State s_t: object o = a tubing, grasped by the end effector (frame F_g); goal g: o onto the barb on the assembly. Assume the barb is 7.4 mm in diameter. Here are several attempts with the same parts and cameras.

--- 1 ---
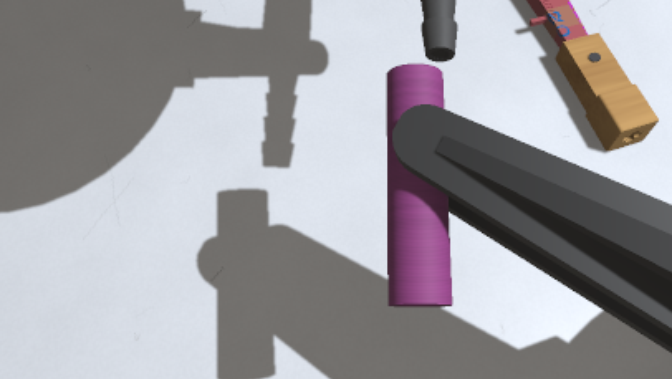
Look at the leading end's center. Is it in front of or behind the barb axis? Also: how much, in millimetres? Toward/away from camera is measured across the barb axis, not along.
4.5 mm in front
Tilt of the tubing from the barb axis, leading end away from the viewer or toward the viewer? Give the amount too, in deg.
9° toward

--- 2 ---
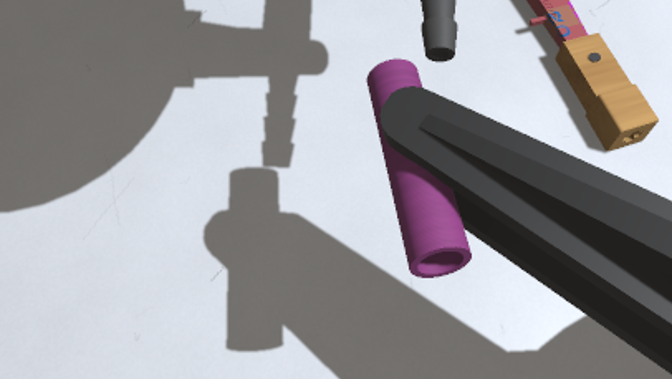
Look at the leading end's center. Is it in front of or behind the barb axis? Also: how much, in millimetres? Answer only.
5.5 mm behind
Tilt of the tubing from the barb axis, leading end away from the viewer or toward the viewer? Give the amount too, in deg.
10° away

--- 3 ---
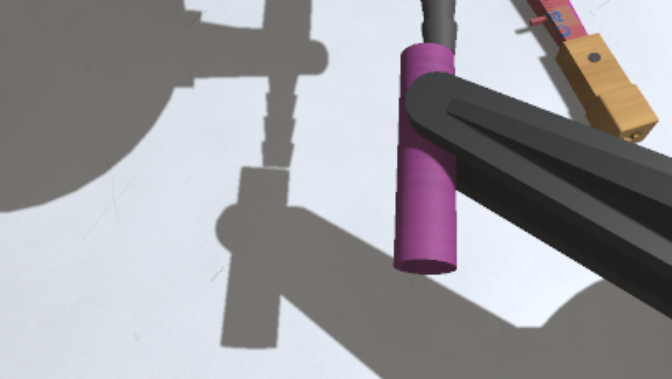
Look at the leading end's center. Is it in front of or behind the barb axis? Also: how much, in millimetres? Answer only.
0.4 mm in front
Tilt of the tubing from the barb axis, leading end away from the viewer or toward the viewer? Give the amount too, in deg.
1° toward

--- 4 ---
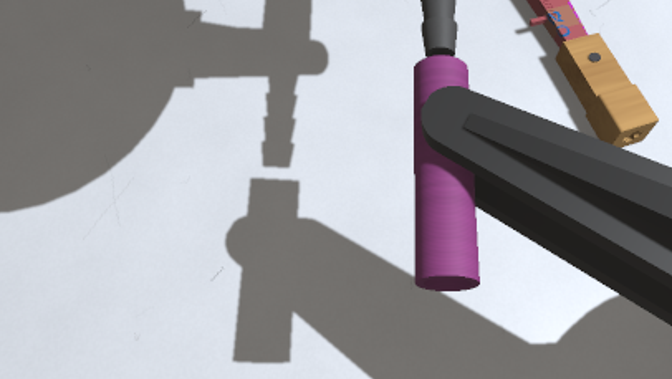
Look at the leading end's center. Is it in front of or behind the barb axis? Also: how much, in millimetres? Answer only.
0.0 mm
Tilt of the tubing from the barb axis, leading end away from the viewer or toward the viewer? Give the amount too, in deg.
0°

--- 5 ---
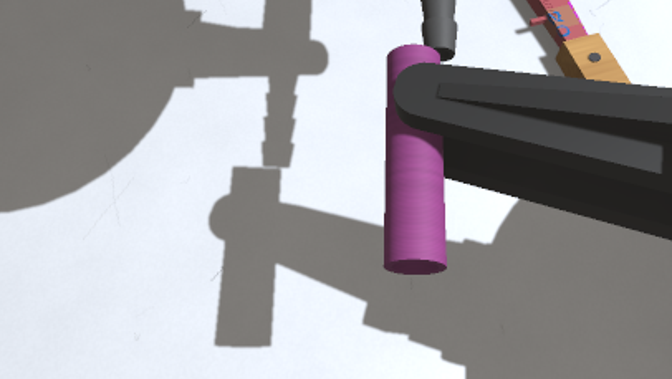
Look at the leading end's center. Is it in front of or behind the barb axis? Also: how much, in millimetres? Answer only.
0.3 mm behind
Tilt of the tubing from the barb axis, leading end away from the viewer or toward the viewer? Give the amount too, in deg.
1° toward

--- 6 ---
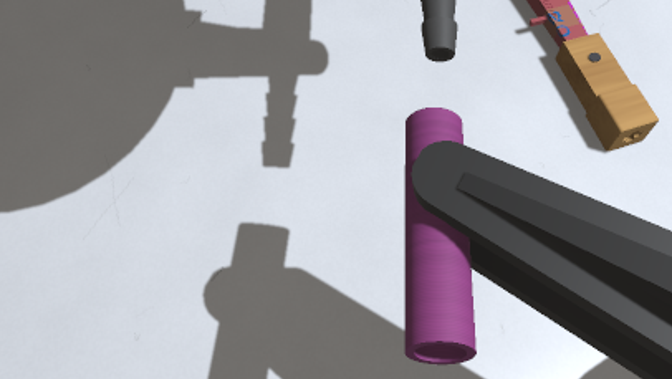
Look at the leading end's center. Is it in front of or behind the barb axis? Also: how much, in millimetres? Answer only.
0.3 mm in front
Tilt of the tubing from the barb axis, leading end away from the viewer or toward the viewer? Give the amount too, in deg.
8° away

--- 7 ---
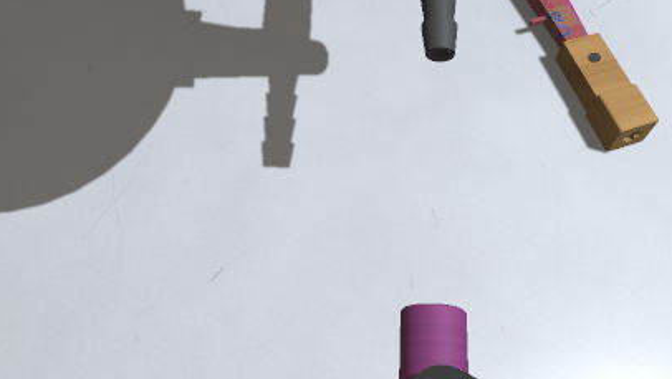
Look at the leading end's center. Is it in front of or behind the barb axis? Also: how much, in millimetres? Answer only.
0.2 mm behind
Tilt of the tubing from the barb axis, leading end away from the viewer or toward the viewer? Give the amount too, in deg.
1° away

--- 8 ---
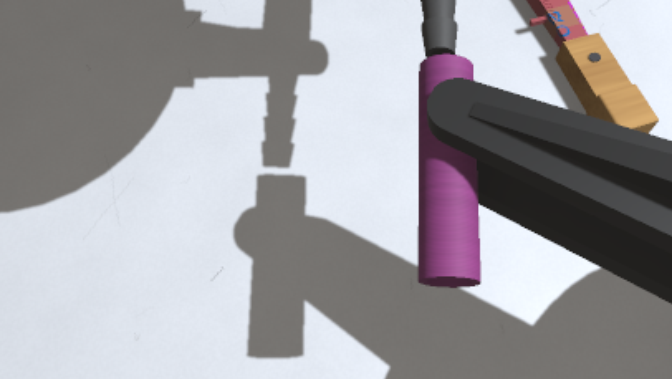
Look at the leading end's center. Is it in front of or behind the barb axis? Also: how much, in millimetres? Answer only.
0.7 mm behind
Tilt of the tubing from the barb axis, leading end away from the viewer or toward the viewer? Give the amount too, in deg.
4° toward
